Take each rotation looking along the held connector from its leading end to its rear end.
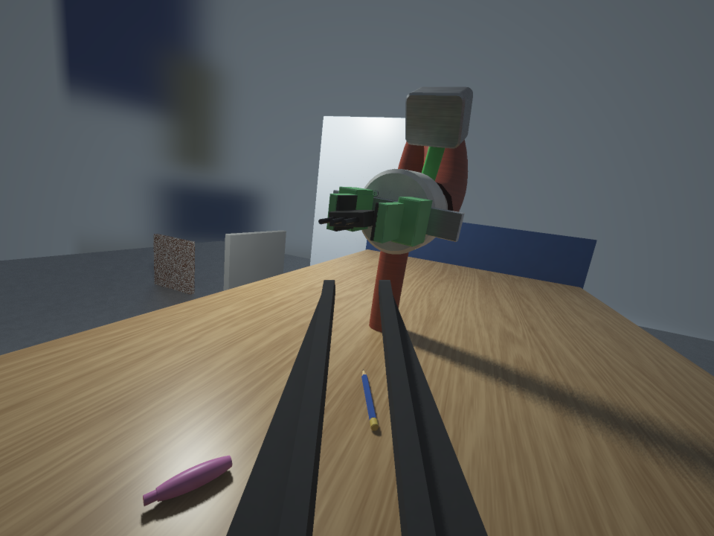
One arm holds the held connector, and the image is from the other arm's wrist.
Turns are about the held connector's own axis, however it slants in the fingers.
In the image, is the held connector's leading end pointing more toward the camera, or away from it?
Toward
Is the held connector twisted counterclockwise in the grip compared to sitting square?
Yes
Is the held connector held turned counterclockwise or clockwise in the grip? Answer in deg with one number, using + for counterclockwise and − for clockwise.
10
